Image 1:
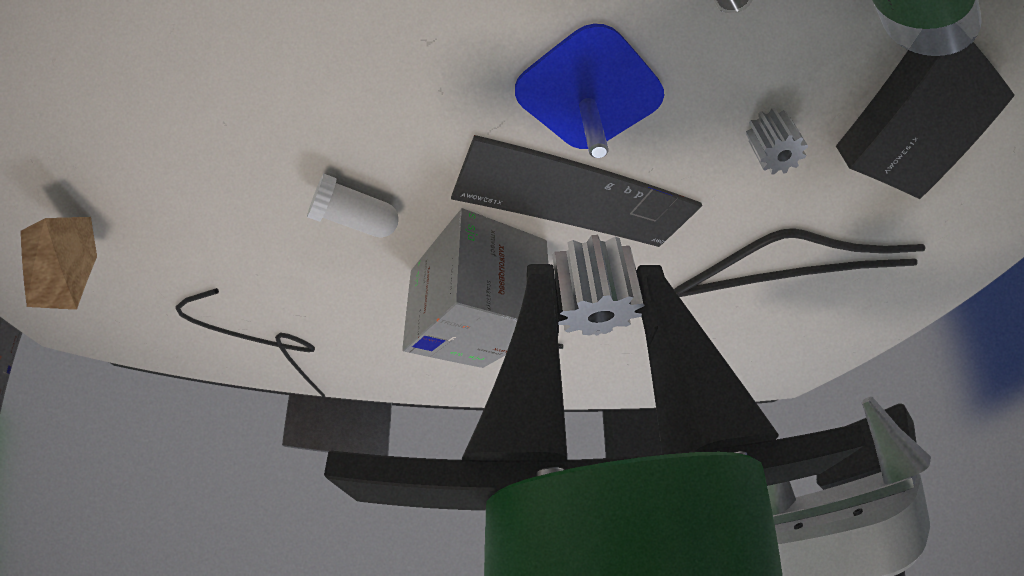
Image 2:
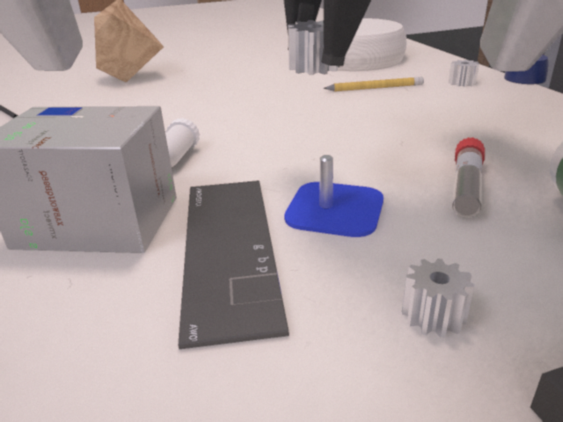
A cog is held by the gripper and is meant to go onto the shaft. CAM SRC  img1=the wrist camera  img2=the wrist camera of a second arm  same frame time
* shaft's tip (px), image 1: (599, 152)
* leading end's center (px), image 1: (590, 259)
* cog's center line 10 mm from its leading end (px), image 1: (596, 289)
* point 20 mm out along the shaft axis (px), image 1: (608, 195)
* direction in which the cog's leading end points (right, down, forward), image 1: [-0.05, -0.87, 0.49]
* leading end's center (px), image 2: (313, 67)
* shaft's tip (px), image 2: (326, 156)
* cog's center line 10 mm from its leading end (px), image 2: (314, 45)
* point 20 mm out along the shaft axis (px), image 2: (326, 118)
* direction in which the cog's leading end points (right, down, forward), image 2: [0.02, 0.83, 0.55]
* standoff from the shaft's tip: 43.0 mm
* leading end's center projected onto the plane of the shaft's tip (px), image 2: (314, 152)
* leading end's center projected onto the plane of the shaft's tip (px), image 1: (574, 156)
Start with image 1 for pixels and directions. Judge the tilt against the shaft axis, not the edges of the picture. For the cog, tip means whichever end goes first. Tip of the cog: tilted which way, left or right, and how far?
2.5° to the left
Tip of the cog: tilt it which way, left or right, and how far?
2.5° to the right
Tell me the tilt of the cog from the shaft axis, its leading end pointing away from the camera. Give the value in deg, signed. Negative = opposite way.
-0.8
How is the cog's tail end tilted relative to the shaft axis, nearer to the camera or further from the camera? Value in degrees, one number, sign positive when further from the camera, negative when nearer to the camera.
0.8
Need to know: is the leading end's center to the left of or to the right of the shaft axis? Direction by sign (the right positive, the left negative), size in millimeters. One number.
-8.6
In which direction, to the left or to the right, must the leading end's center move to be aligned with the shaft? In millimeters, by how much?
right, 8.6 mm
